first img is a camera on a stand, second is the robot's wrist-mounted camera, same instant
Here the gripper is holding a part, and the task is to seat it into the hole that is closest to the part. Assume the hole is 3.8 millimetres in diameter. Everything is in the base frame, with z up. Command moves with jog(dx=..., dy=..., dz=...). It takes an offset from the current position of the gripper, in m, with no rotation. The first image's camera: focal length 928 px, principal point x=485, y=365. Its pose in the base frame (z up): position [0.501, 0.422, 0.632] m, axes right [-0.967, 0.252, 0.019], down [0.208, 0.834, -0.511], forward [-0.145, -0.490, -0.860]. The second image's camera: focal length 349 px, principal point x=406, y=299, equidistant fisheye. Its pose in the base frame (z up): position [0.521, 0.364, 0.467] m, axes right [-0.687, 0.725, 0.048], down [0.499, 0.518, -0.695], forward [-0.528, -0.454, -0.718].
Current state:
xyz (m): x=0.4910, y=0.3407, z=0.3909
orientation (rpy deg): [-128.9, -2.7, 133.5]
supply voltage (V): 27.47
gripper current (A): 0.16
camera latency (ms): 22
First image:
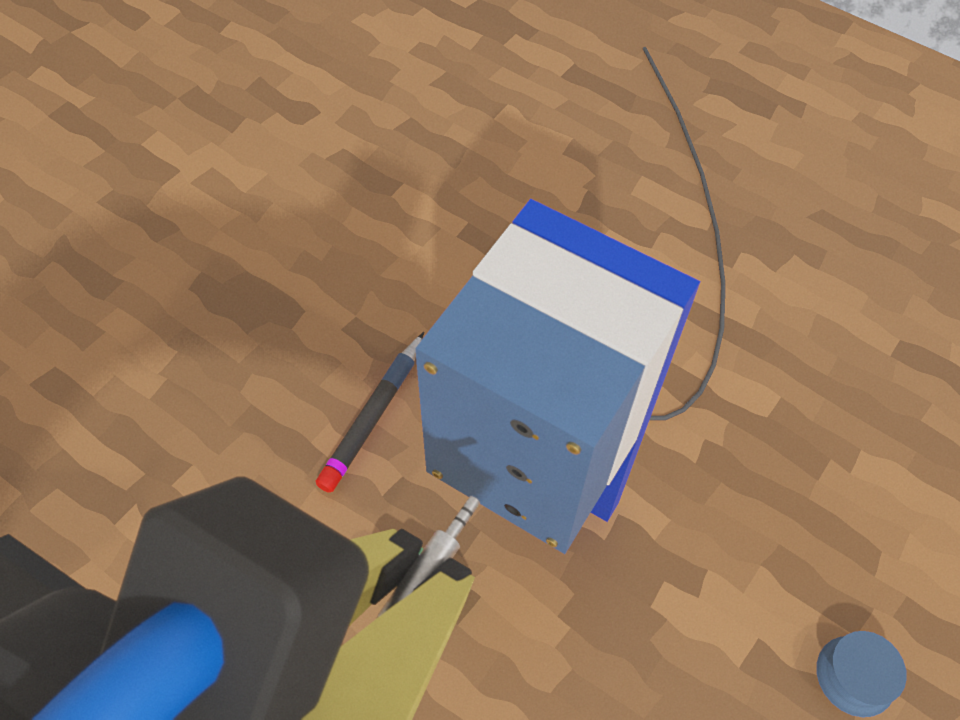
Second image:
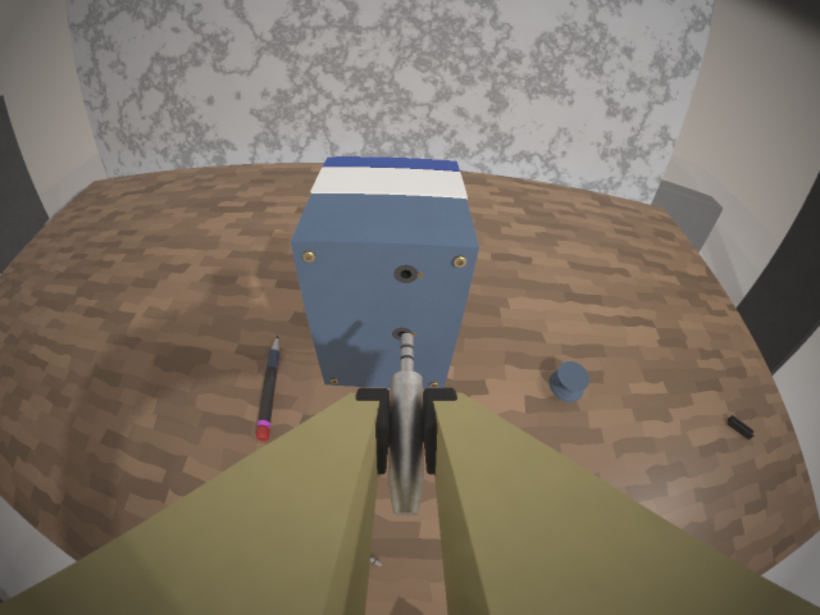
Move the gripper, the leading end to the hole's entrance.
jog(dx=-0.0184, dy=-0.0179, dz=-0.0003)
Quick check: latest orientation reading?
[-128.9, -2.7, 133.5]
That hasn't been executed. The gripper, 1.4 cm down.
jog(dx=0.0000, dy=0.0000, dz=-0.0140)
